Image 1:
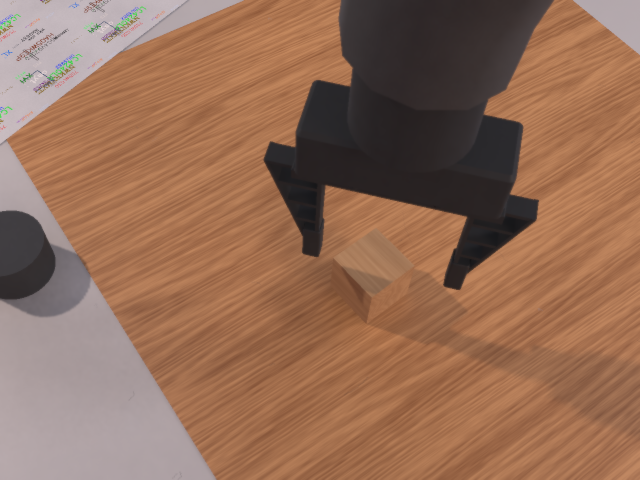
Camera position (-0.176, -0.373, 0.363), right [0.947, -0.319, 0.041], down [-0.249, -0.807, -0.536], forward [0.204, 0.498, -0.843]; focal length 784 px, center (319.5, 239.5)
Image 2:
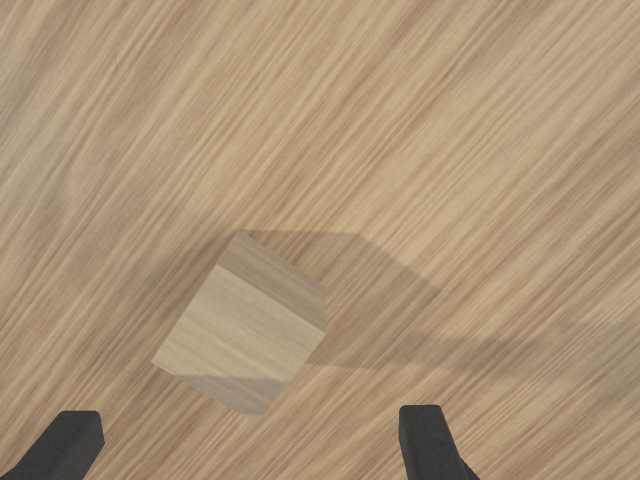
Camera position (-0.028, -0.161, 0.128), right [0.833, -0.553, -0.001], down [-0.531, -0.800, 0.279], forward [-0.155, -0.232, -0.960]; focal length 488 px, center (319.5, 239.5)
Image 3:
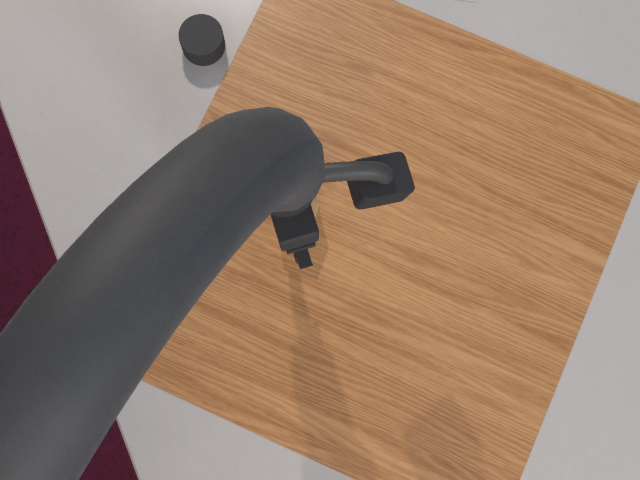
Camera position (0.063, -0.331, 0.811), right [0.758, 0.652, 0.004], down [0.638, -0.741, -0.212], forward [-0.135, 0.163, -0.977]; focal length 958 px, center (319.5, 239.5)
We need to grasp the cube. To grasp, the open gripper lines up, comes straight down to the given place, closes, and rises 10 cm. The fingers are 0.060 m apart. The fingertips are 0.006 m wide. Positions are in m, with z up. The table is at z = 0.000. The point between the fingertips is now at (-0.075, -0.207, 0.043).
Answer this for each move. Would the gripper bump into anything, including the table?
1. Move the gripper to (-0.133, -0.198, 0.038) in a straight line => No
